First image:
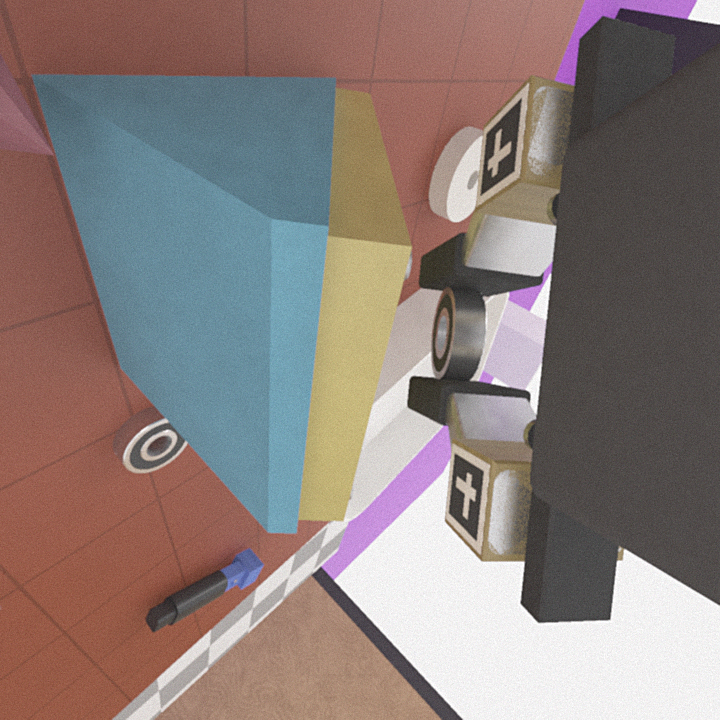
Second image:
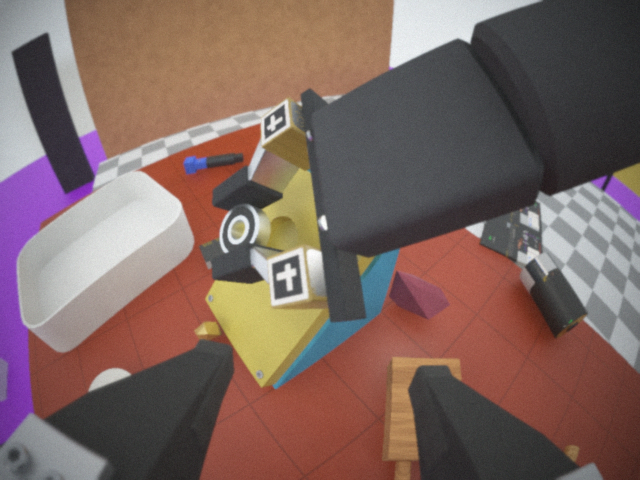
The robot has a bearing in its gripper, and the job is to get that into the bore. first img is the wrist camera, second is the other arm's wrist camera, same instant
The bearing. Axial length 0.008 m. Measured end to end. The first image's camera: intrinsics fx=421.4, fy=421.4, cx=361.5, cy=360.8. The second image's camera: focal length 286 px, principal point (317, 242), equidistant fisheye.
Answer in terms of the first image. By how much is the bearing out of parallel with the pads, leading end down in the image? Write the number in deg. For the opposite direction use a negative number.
0
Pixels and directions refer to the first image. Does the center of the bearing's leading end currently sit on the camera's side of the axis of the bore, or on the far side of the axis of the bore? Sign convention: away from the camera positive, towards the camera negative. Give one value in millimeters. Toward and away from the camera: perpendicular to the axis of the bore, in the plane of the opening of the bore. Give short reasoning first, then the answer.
The first image: leading end at (441, 333), bore at (355, 334)
The second image: leading end at (249, 233), bore at (278, 240)
Let g be the gap along the axis, d the offset away from the first image's camera, and s the offset downward in the first image
s ≈ -2.8 mm
In the first image it looks 23.5 mm out along the axis: 0.99 g - 0.11 d = 23.5
In the second image it looks 13.8 mm out along the axis: 0.69 g + 0.62 d + 0.38 s = 13.8
Solving: g = 23.5 mm, d = -2.2 mm
Answer: -2.2
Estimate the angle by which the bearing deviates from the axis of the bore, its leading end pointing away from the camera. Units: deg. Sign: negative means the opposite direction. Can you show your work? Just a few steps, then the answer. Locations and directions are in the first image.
Leading end at (441, 333)
10 mm back along its center line: (477, 336)
If it were straight, that would be at (476, 336)
The difference has a component of 1.0 px towards the camera
At about 1.42 px/mm, that's 1.0 / 1.42 = 0.7 mm
Its tail end leans asin(0.7 / 10) = 4° that way, so its leading end points away from the camera
Answer: 4
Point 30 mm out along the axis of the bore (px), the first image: (460, 345)
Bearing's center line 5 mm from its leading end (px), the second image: (242, 231)
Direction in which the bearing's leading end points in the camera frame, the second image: [0.50, 0.21, 0.84]
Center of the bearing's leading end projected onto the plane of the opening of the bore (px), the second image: (282, 243)
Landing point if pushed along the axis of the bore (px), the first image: (357, 324)
